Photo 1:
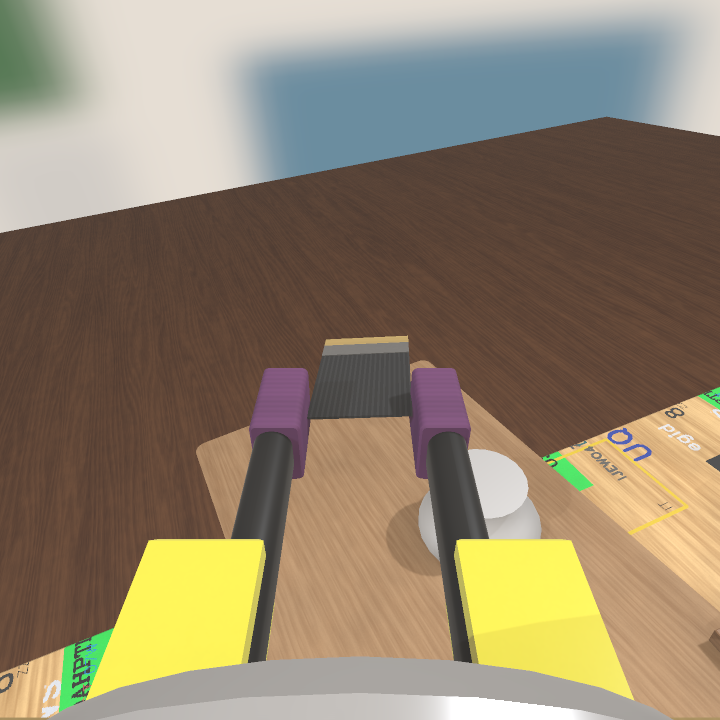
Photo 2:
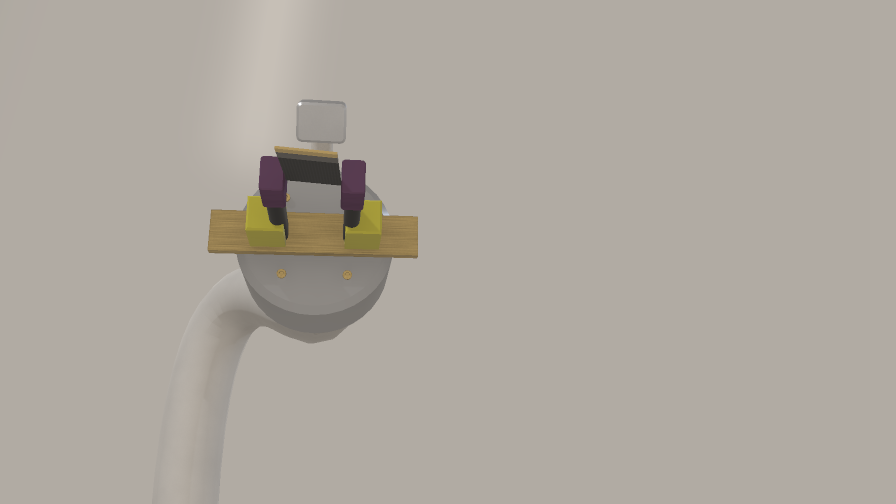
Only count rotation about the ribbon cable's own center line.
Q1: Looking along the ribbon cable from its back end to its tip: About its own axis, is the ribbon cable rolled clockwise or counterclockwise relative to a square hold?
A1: counterclockwise

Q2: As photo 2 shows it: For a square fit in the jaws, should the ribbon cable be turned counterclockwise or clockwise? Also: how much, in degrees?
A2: counterclockwise, 5°

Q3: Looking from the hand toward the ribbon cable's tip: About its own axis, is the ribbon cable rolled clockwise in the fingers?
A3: no
